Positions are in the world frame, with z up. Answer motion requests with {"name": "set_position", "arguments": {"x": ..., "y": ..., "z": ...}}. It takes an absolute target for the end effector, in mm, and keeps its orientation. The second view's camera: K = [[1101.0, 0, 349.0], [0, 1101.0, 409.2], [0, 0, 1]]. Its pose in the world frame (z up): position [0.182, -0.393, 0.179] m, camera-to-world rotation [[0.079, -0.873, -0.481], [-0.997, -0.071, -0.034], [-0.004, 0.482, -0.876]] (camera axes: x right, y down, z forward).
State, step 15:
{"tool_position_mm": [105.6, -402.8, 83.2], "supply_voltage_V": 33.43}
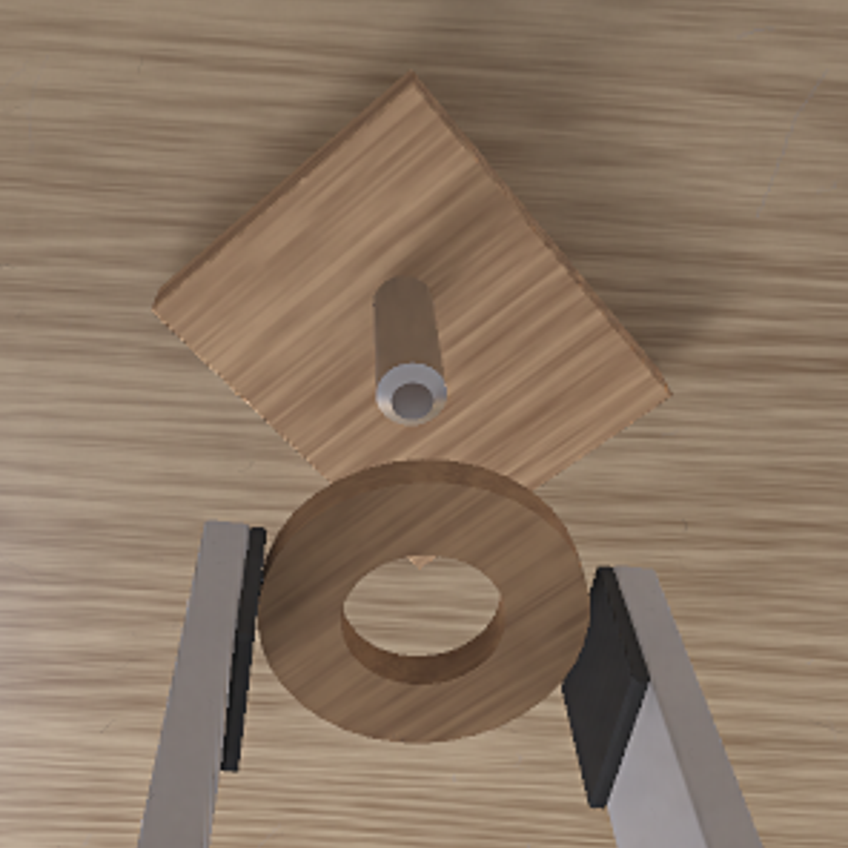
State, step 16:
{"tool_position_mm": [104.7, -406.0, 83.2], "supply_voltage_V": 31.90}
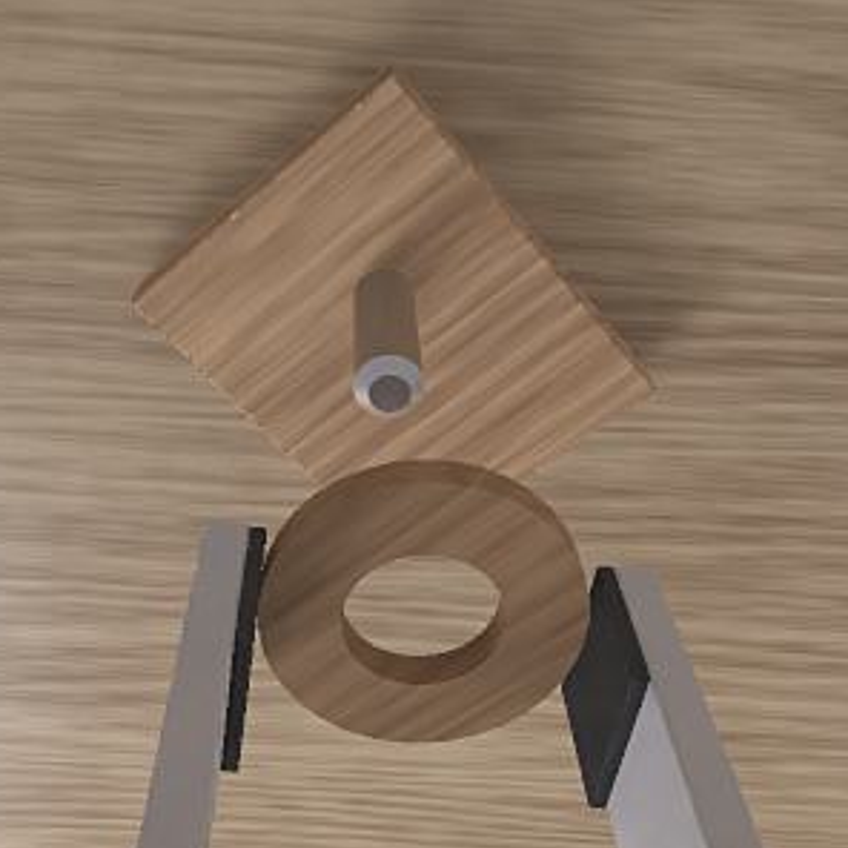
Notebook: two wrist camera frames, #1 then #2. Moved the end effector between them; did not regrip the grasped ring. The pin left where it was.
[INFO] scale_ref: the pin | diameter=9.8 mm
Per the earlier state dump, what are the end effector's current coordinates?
[104.7, -406.0, 83.2]

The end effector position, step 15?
[105.6, -402.8, 83.2]
